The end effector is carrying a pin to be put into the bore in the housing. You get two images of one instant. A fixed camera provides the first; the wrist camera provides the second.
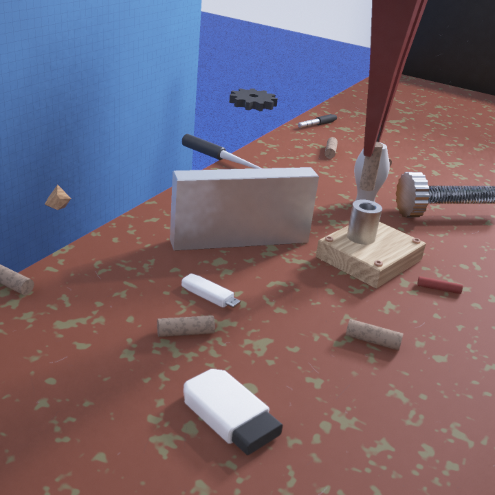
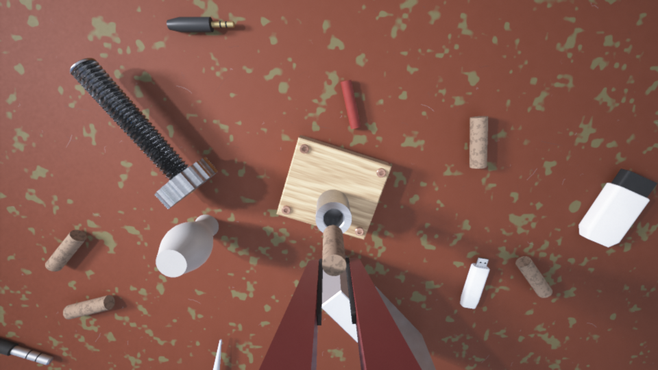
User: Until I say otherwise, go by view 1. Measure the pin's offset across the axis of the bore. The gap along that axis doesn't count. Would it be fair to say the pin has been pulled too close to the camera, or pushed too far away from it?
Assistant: pushed
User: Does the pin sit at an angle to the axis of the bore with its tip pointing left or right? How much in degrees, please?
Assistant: 0.0 degrees
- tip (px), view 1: [366, 187]
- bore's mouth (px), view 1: [367, 206]
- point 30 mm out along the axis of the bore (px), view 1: [375, 168]
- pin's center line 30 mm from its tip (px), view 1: [374, 148]
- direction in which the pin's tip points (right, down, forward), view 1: [-0.10, 0.86, 0.50]
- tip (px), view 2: [332, 234]
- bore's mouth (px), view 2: [333, 219]
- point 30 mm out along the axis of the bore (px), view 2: [334, 241]
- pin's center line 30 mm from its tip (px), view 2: [334, 261]
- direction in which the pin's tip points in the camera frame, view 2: [-0.01, -0.27, 0.96]
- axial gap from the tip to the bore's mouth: 13.5 mm
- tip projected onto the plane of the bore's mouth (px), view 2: [332, 224]
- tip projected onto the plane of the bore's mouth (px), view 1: [363, 204]
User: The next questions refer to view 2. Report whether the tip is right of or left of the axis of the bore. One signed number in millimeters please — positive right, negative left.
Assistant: -0.8
